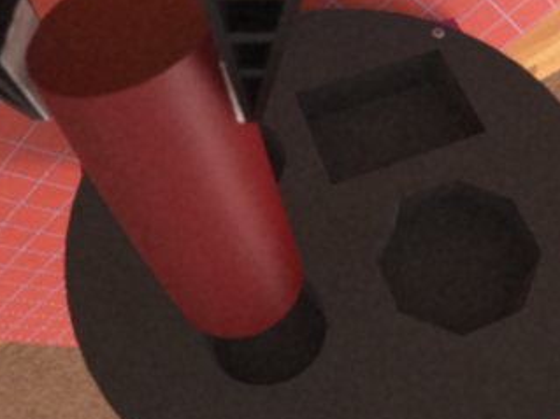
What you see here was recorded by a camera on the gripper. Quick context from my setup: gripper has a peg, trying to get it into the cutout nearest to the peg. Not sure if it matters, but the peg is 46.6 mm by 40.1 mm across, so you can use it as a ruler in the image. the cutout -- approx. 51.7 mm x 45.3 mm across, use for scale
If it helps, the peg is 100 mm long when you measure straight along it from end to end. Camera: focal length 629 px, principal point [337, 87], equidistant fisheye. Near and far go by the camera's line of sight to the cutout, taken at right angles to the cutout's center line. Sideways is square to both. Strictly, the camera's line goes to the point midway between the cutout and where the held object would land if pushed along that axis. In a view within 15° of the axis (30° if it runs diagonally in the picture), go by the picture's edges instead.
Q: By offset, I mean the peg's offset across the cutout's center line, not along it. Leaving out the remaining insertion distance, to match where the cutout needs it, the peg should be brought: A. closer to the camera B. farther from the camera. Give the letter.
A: A
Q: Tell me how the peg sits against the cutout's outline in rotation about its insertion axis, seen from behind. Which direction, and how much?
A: Clockwise, 20 degrees
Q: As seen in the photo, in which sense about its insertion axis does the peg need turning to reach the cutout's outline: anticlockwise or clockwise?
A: anticlockwise
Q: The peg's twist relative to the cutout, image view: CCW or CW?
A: CW
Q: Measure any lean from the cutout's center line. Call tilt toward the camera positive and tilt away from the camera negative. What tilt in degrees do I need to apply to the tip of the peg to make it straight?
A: -10°
